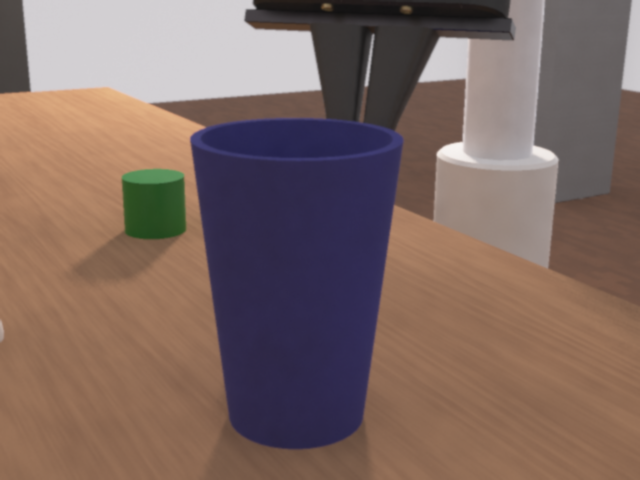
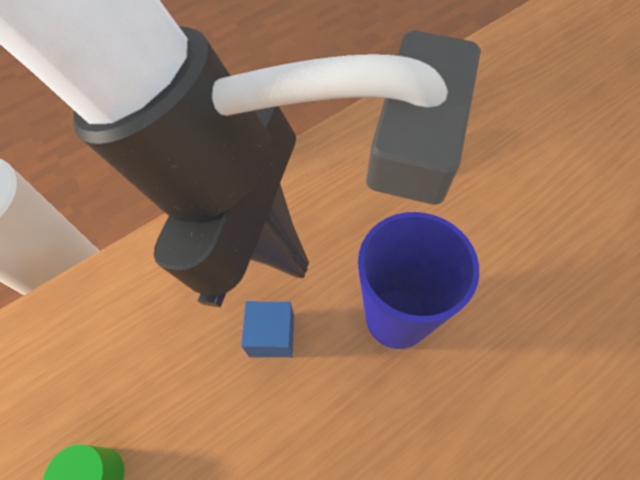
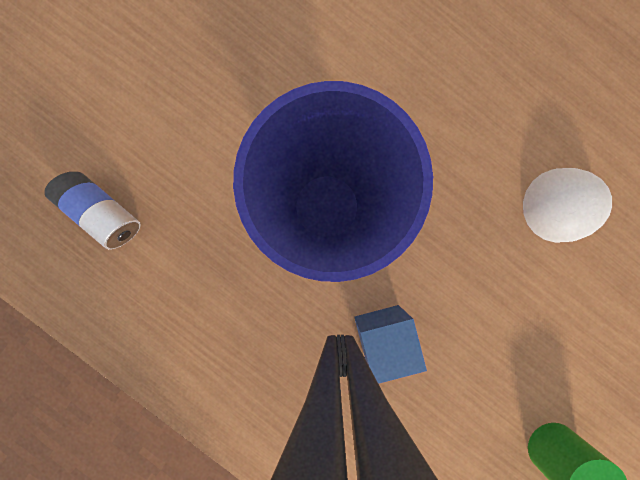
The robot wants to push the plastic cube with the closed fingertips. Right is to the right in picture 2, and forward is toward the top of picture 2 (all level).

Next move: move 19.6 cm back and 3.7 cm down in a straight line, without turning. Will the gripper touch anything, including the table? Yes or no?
No
